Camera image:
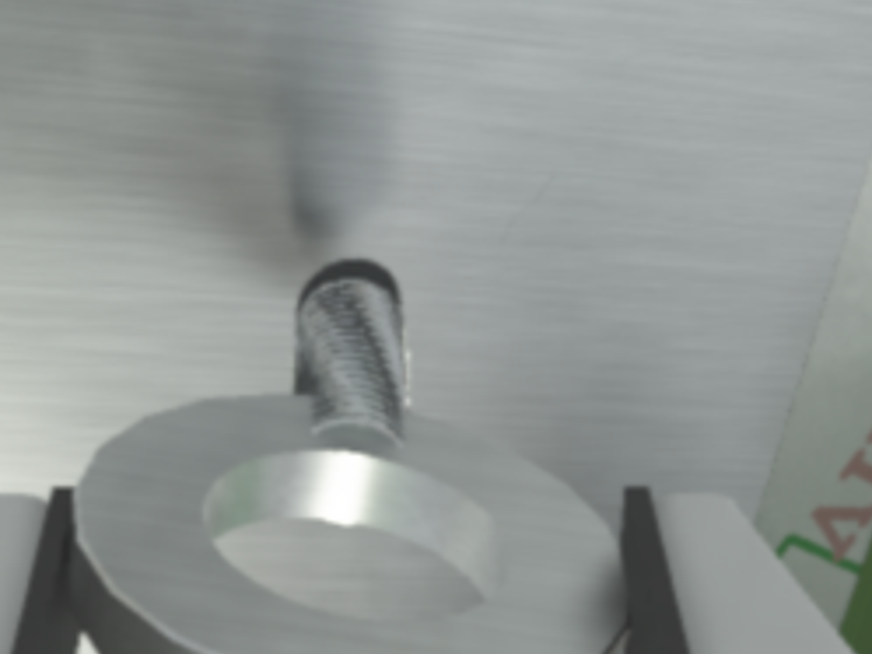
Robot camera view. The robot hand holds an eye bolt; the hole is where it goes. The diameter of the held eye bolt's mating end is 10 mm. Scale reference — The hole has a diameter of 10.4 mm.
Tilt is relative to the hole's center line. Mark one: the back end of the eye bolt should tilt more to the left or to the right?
right
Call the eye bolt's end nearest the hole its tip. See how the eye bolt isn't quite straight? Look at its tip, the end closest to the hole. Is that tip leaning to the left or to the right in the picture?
Right
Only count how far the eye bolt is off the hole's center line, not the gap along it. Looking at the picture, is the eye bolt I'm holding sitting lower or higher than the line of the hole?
higher
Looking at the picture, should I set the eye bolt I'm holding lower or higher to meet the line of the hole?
lower
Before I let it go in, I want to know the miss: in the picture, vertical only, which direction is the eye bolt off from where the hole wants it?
Up
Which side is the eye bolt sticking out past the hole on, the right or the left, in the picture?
left
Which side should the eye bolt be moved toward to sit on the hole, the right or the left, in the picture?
right
